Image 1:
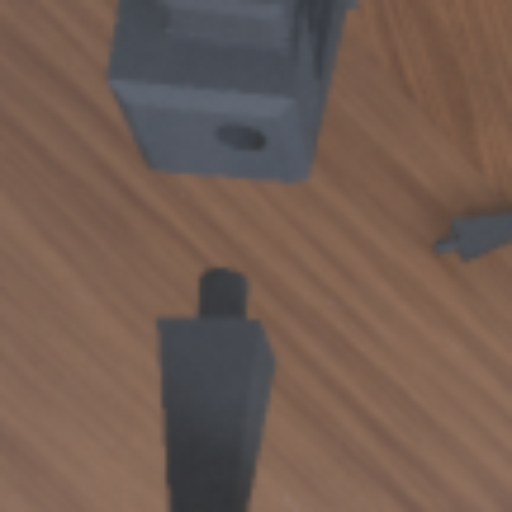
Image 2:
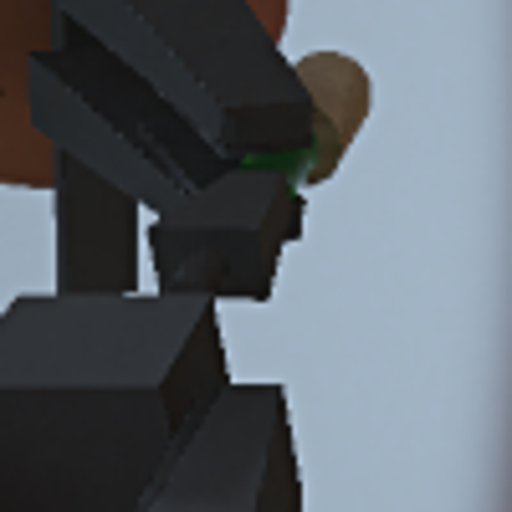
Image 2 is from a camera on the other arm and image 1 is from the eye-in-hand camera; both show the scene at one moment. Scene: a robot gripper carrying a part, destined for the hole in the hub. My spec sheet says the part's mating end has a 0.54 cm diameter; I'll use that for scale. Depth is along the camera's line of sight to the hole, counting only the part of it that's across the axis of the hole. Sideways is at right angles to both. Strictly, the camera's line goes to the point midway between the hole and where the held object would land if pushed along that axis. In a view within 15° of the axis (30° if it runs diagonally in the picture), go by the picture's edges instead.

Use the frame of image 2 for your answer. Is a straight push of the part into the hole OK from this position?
Yes. It's lined up and straight, so slide it straight in.
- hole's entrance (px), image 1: [241, 138]
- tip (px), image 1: [224, 277]
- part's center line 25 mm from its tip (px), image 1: [211, 472]
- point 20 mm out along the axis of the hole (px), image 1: [226, 276]
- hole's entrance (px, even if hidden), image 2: [127, 394]
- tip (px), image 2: [186, 297]
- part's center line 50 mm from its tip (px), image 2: [292, 145]
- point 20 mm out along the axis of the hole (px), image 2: [187, 298]
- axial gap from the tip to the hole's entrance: 20 mm
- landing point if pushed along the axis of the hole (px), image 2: [125, 393]
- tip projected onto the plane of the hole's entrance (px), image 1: [240, 137]
